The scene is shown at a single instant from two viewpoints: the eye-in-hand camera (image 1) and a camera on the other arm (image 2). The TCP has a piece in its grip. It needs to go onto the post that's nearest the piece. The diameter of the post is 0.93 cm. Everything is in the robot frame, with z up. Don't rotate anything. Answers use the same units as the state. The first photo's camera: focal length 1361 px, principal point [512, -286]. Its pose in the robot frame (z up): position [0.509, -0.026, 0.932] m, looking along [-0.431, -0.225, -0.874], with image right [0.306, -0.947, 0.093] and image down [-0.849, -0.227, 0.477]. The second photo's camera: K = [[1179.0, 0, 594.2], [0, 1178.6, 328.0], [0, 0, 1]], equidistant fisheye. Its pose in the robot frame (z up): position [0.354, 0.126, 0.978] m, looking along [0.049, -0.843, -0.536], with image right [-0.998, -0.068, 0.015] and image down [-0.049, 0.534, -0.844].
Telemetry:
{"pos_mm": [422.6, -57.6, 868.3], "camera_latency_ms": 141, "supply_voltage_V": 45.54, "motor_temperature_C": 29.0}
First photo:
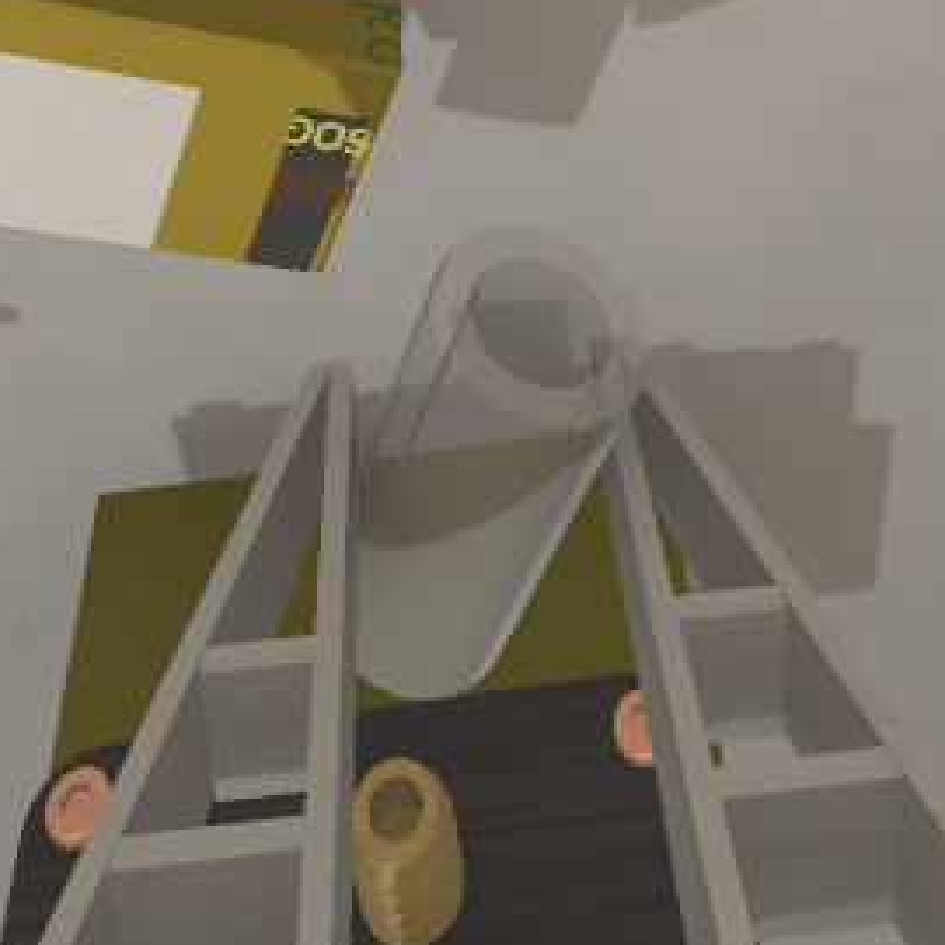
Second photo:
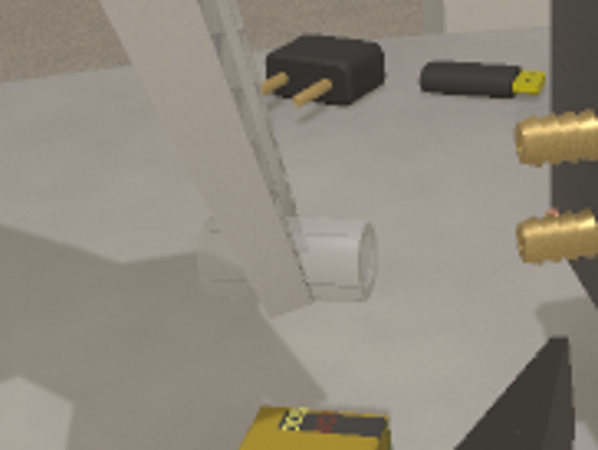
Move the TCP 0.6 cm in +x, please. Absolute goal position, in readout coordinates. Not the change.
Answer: [428.6, -57.6, 868.3]
